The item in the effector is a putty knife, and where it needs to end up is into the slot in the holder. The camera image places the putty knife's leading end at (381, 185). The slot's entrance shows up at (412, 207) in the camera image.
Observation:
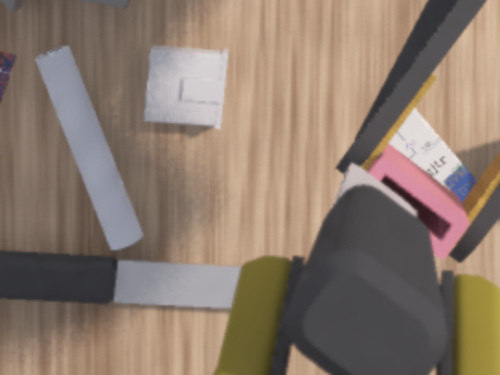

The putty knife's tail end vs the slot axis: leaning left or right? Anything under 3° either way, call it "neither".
neither

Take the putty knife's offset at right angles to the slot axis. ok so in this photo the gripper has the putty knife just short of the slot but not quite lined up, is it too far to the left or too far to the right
too far to the left

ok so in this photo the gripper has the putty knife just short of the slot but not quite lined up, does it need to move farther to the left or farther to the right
farther to the right

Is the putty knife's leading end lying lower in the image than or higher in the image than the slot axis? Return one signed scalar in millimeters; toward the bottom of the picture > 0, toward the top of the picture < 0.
-6

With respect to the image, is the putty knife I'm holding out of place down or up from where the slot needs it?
up

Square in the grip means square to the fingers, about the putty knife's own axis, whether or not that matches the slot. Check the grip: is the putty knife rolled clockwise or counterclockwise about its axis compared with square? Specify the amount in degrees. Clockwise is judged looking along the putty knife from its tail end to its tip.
clockwise, 31°

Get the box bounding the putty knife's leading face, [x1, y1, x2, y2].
[360, 169, 402, 202]

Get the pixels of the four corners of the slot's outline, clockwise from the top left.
(385, 174), (451, 225), (440, 241), (373, 190)

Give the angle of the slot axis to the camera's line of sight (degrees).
8°

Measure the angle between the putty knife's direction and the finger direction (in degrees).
33°

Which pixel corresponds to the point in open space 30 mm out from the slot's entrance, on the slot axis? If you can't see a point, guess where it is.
(414, 230)

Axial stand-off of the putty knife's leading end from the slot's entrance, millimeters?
Can't tell exactly when looking along the axis: roughly 6 to 34 mm. A side view would help.

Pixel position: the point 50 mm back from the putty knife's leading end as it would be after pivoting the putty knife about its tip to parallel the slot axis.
(377, 223)

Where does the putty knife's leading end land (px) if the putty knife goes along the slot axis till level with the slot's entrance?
(382, 178)
